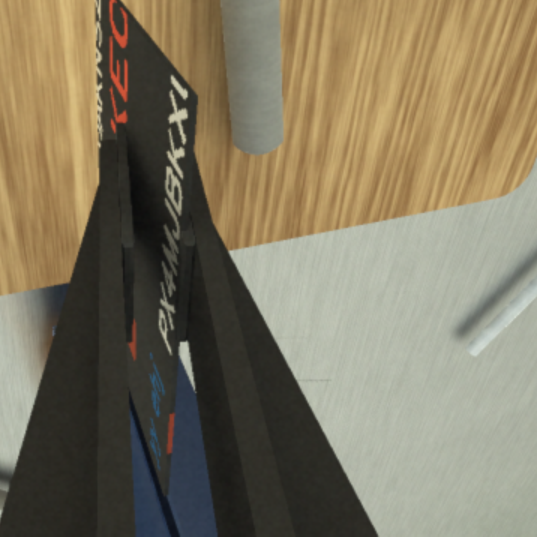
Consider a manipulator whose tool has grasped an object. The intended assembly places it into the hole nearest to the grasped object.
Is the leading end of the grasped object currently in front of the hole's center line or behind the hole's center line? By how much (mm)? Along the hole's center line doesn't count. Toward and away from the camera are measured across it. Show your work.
Tip at (129, 385), hole at (138, 420)
Gap along the axis ≈ 9.4 mm
Pushed straight in, it lands at (129, 411)
Its miss has a component of 8.3 px away from the viewer
Scale that way ≈ 3.66 px/mm
Offset = 8.3 / 3.66 = 2.3 mm
So: Behind, 2.3 mm

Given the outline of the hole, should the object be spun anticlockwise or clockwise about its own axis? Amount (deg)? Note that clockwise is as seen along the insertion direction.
0°

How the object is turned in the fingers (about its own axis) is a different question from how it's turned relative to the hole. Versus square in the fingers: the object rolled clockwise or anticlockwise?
Anticlockwise
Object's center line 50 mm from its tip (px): (132, 208)
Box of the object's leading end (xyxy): [102, 306, 166, 490]
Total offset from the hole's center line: 3.1 mm
